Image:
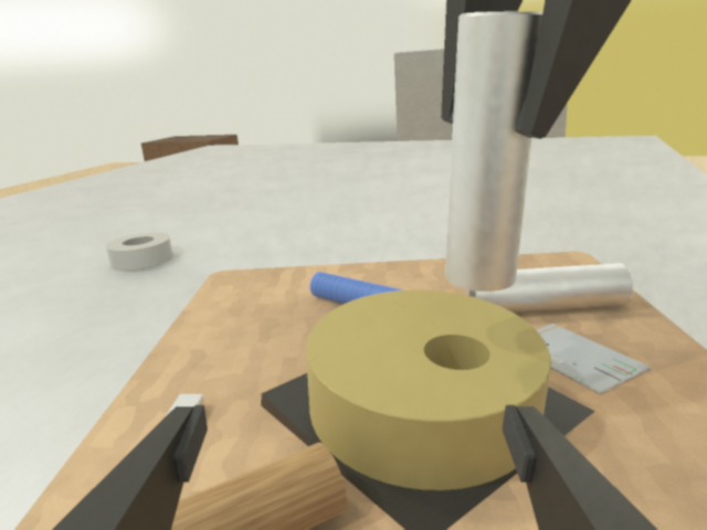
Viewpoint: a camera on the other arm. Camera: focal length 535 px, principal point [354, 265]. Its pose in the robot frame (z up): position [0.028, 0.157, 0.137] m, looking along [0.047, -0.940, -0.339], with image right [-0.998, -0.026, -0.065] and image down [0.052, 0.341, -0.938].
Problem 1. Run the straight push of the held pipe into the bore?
No. Move the held pipe 6.4 mm to the left and 0.6 mm further from the camera. Then push it straight in.
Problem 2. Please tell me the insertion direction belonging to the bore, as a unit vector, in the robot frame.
[0.05, -0.06, -1.00]
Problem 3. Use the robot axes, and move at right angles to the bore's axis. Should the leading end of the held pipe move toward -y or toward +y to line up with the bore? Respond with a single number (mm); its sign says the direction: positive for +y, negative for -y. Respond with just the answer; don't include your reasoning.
-1.9
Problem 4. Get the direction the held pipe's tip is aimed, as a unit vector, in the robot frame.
[0.05, -0.06, -1.00]
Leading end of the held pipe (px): [479, 276]
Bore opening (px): [456, 351]
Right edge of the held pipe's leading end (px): [515, 279]
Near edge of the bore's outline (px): [454, 369]
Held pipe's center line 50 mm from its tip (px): [491, 135]
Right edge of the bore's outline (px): [490, 354]
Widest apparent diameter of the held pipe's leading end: 71 px
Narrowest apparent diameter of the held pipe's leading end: 28 px
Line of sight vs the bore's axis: 58°
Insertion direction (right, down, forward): [0.02, 0.92, 0.40]
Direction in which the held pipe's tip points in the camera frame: [0.02, 0.92, 0.40]
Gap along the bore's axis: 32.8 mm
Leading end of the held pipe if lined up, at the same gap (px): [461, 274]
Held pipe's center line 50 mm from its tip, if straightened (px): [491, 135]
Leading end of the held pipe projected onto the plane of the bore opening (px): [473, 354]
